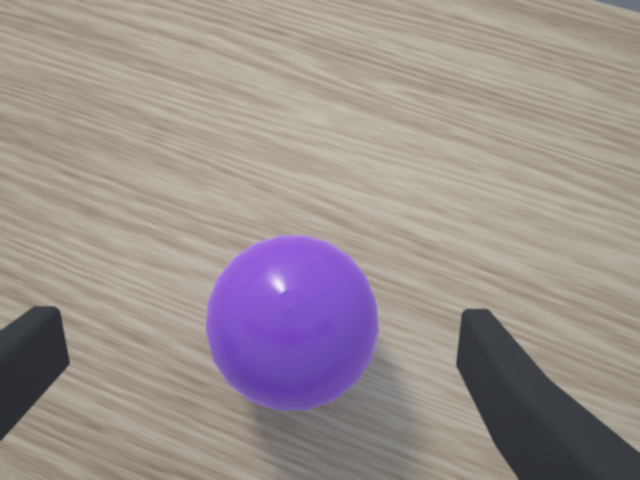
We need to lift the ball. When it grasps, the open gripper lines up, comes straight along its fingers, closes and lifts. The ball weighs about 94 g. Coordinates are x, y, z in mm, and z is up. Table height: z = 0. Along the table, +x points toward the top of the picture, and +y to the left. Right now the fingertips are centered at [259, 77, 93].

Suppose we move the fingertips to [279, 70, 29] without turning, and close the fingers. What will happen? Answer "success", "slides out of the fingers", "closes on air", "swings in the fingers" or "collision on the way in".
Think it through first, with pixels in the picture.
Open fingertips: [171, 315] and [425, 317]
Their height above the table: 29 mm
Way in: clear.
The fingers overlap it by 39 mm from their tips.
Width at the pads: 66 mm
Once gripped, the pads press on it head-on.
Weight: about 94 g
Center of mass: [293, 320]
The pads can hold that.
Answer: success

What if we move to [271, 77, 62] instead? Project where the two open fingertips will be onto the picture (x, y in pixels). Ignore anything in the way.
[118, 317] and [427, 319]

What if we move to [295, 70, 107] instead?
[91, 192] and [486, 194]

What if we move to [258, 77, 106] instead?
[37, 333] and [474, 336]

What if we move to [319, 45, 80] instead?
[216, 164] and [524, 166]

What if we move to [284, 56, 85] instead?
[165, 260] and [511, 262]

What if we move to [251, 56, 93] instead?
[139, 370] and [542, 373]
